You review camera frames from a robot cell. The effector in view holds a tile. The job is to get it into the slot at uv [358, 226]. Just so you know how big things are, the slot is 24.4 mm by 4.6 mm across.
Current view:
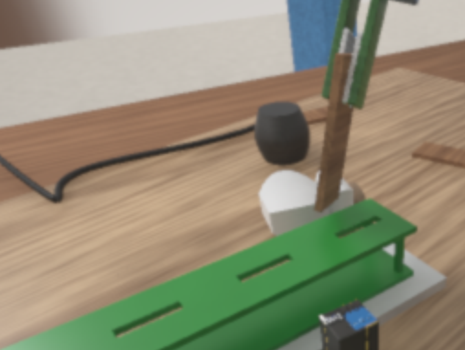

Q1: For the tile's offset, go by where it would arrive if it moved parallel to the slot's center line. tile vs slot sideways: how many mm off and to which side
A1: 14.0 mm, left
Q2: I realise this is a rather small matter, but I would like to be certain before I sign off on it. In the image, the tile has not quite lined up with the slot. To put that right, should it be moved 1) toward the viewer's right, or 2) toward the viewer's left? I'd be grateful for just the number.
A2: 1
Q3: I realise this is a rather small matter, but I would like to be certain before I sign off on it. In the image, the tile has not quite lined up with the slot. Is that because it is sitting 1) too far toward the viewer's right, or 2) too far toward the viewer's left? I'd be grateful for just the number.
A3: 2
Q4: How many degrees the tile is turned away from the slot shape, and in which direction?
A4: 33.5° counterclockwise
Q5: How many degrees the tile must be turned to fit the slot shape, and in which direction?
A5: 33.5° clockwise
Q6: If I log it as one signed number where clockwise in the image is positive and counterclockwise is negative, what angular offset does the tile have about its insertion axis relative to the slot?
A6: -33.5°
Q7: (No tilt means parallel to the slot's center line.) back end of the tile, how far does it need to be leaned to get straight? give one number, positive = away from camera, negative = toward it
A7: -8.4°
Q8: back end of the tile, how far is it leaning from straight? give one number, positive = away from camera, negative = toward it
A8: +8.4°
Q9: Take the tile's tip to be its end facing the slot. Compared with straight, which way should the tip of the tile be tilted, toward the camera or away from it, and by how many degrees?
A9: Away from the camera, 8.4°
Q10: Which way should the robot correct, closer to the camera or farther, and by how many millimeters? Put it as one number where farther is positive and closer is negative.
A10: -12.1 mm
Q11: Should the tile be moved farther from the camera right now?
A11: No
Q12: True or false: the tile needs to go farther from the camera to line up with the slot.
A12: False
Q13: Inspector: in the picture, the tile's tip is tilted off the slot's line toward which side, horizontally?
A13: Left
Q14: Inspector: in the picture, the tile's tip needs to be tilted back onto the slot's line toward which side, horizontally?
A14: Right
